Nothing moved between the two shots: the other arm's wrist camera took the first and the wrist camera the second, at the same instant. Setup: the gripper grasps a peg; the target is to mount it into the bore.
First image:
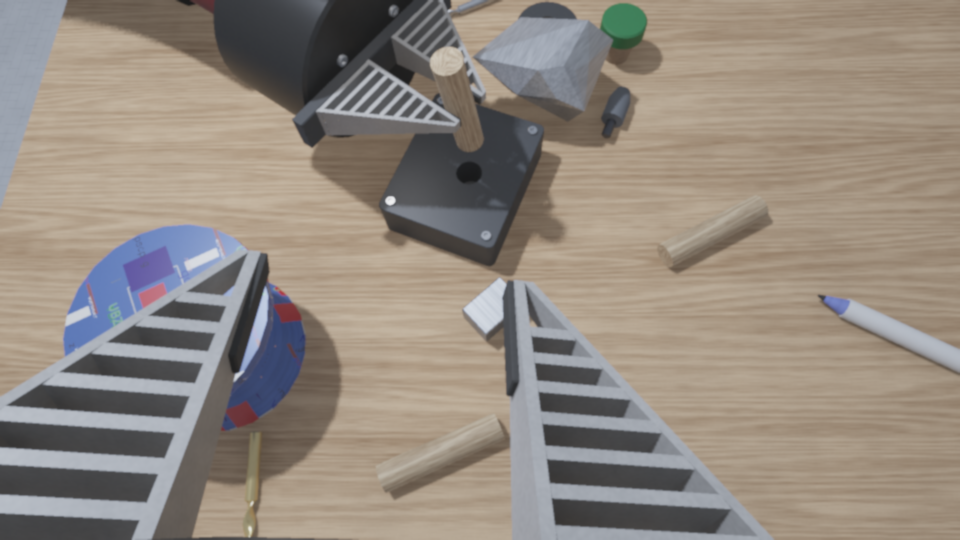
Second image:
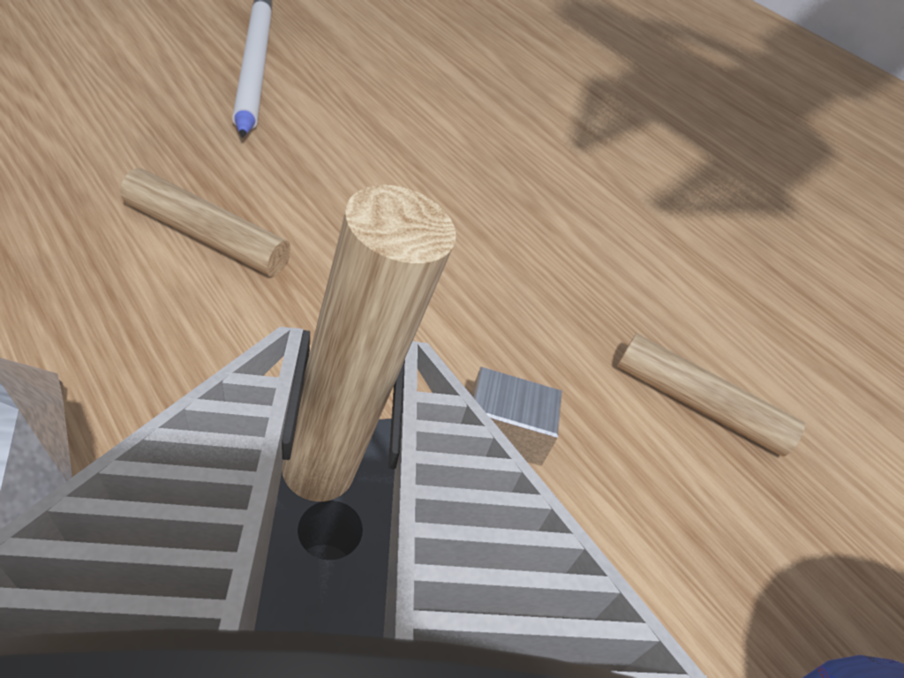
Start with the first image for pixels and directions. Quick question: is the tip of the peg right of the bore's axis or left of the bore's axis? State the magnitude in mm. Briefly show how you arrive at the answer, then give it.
Tip at [469, 139], bore at [469, 172]
Gap along the axis ≈ 24.3 mm
Pushed straight in, it lands at [472, 166]
Its miss has a component of 3.6 px right
Scale that way ≈ 1.97 px/mm
Offset = 3.6 / 1.97 = 1.8 mm
Answer: 1.8 mm right
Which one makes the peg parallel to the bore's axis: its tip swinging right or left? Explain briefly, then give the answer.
Tip at [469, 139]
50 mm back along its center line: [450, 74]
If it were straight, that would be at [463, 69]
The difference has a component of 13.6 px left
At about 2.53 px/mm, that's 13.6 / 2.53 = 5.4 mm
Its rear end leans asin(5.4 / 50) = 6° that way, so its tip points right
Answer: Left
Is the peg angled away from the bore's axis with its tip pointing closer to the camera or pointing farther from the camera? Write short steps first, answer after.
Tip at [469, 139]
50 mm back along its center line: [450, 74]
If it were straight, that would be at [463, 69]
The difference has a component of 3.6 px closer to the camera
At about 2.07 px/mm, that's 3.6 / 2.07 = 1.7 mm
Its rear end leans asin(1.7 / 50) = 2° that way, so its tip points farther from the camera
Answer: Farther
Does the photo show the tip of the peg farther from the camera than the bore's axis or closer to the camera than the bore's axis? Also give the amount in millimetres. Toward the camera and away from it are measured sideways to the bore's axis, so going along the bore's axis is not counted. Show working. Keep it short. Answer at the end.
The first image: tip at [469, 139], bore at [469, 172]
The second image: tip at [318, 467], bore at [330, 529]
Let g be the gap along the axis, d the offset away from the first image's camera, and s the offset to the right in the first image
s ≈ 1.8 mm
In the first image it looks 15.3 mm out along the axis: 0.5 g + 0.87 d - 0.01 s = 15.3
In the second image it looks 10.1 mm out along the axis: 0.46 g - 0.62 d + 0.64 s = 10.1
Solving: g = 24.3 mm, d = 3.6 mm
Answer: 3.6 mm farther
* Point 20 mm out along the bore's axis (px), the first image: [467, 151]
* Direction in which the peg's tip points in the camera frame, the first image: [0.14, 0.31, 0.94]
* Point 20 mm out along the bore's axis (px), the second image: [339, 477]
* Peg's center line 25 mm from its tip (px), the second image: [345, 388]
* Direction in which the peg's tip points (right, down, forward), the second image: [-0.31, 0.62, 0.72]
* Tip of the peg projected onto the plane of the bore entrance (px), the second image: [310, 532]
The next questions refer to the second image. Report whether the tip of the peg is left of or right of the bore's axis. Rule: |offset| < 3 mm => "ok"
Left
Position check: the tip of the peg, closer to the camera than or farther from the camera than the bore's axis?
Closer
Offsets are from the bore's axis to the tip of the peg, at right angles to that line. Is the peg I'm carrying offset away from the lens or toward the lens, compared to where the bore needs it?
It's offset toward the lens.
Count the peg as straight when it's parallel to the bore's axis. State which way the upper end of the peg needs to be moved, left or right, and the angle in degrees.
Left, 6 degrees
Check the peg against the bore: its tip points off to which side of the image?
Left
